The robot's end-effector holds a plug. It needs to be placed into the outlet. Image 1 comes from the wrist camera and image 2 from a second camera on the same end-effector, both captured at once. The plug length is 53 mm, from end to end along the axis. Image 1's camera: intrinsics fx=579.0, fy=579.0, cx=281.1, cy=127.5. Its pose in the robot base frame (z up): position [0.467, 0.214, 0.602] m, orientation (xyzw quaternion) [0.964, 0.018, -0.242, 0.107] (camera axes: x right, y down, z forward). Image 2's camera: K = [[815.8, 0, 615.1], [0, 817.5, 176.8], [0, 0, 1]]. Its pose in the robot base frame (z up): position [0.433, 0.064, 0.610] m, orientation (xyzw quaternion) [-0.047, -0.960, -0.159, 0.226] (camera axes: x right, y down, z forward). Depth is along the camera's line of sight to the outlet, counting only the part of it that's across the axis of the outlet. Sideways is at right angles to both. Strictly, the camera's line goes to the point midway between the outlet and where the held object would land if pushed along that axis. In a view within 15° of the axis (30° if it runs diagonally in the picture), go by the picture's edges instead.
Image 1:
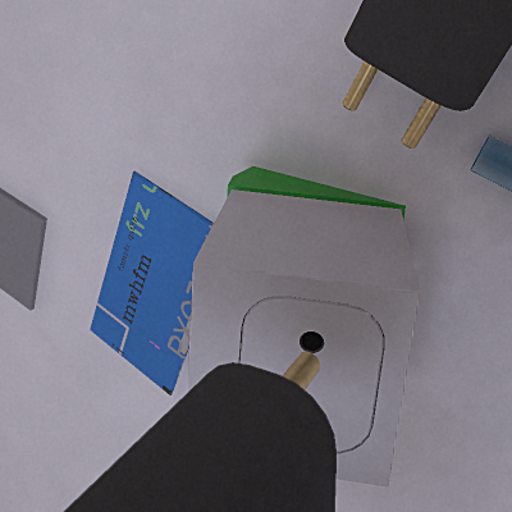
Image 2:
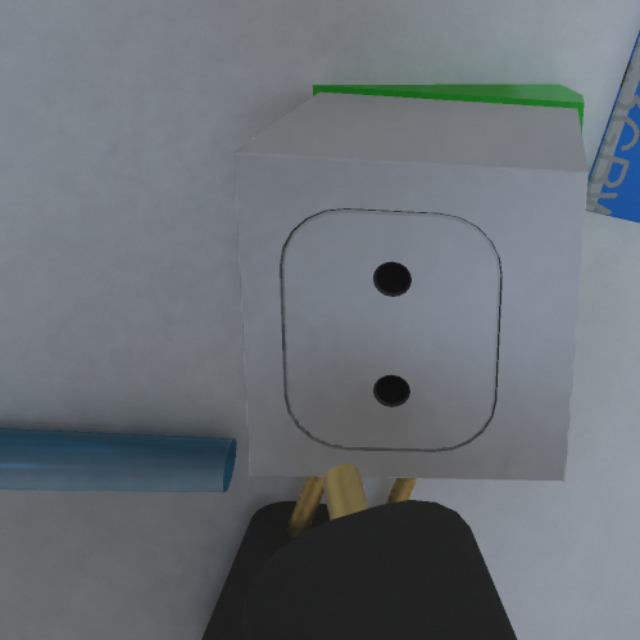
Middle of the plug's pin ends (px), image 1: (309, 408)
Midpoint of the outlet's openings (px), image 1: (307, 377)
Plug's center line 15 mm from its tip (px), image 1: (270, 464)
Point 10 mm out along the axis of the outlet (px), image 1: (305, 408)
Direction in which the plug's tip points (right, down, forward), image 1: [0.46, -0.17, 0.87]
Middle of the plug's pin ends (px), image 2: (349, 537)
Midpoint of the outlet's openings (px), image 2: (392, 336)
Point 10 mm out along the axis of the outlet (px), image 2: (379, 369)
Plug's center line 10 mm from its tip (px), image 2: (362, 595)
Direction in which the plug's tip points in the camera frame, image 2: [-0.43, -0.31, 0.85]
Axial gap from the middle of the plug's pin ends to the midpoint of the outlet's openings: 27 mm
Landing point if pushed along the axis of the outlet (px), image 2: (388, 418)
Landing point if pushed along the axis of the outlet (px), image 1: (316, 323)
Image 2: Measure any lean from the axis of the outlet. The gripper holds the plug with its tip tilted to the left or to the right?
The tip is tilted to the left.
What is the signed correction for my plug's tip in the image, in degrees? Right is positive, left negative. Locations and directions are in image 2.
20.9°
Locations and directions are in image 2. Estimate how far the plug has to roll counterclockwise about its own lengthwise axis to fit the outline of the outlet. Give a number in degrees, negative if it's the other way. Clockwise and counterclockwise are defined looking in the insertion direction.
-5.4
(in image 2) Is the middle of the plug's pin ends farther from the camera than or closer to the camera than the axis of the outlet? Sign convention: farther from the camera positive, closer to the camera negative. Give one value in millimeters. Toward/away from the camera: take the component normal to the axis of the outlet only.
14
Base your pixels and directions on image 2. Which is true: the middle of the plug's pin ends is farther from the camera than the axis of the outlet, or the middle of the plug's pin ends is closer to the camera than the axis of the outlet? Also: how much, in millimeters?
14 mm farther
